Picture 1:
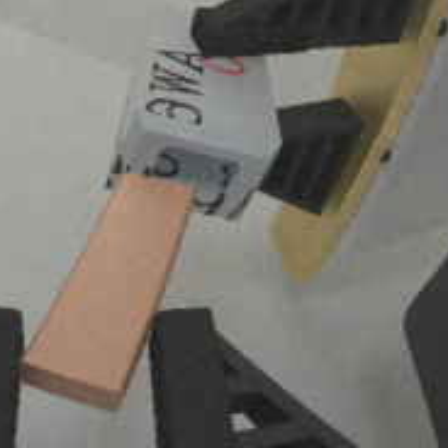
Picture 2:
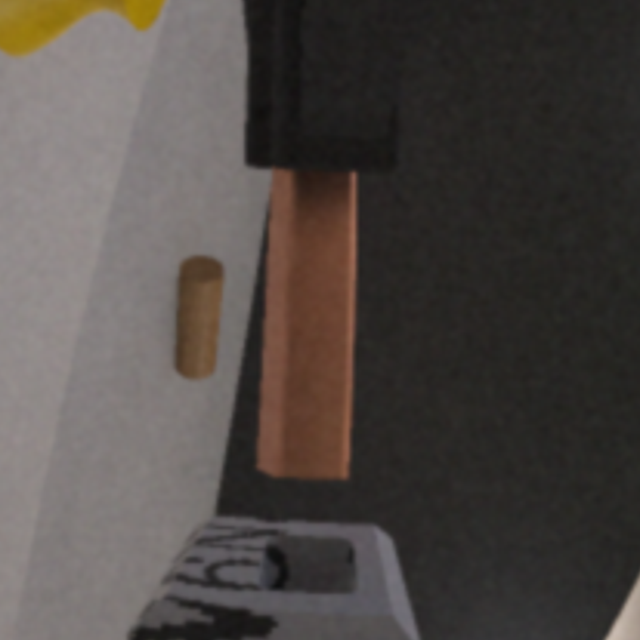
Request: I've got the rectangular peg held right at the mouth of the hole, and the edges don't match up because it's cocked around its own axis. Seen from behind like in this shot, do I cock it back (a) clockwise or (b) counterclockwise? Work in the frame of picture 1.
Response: a
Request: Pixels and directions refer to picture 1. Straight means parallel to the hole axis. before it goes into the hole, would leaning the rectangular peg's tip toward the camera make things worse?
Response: no
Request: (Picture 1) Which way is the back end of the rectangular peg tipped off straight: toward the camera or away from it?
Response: The back end is tipped toward the camera.
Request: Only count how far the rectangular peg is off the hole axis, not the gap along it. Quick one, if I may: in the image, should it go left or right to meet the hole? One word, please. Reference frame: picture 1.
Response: right
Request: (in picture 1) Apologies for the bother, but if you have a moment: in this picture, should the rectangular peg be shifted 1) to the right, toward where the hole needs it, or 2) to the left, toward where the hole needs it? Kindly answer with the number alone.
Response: 1
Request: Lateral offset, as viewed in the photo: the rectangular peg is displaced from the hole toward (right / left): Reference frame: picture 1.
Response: Left
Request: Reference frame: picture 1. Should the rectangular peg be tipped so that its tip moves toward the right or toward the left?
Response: Its tip should move toward the left.
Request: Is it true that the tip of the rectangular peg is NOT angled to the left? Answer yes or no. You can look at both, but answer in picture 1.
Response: yes
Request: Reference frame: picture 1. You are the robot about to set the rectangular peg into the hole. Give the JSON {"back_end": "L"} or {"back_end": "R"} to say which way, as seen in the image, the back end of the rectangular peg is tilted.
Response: {"back_end": "L"}
